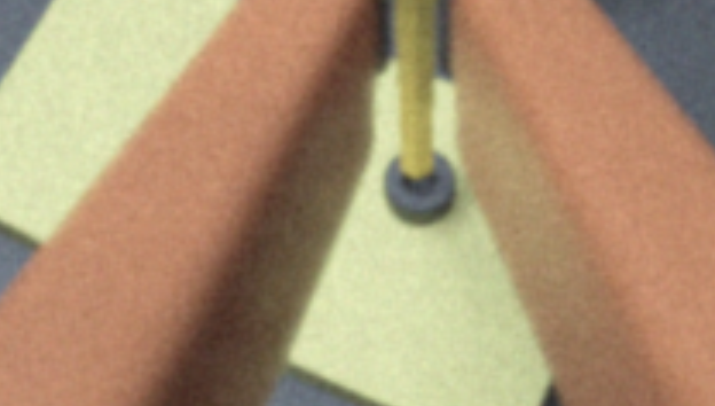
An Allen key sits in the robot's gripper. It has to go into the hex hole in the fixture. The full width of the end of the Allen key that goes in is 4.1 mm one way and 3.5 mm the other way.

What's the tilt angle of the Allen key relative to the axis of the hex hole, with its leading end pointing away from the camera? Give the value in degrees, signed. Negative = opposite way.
2.3
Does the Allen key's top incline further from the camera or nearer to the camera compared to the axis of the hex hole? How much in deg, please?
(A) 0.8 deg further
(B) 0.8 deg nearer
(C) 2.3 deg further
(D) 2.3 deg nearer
D
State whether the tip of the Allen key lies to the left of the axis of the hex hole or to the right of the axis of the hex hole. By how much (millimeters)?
0 mm
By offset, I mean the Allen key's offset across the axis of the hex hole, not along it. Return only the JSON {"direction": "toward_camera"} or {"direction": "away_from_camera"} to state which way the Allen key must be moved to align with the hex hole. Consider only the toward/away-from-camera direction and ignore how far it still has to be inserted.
{"direction": "away_from_camera"}
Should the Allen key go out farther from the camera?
Yes
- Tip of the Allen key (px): (416, 161)
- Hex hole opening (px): (419, 178)
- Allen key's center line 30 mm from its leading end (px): (415, 52)
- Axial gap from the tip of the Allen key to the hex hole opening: 13 mm
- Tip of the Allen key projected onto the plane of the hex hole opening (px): (416, 203)
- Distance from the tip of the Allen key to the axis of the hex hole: 3 mm
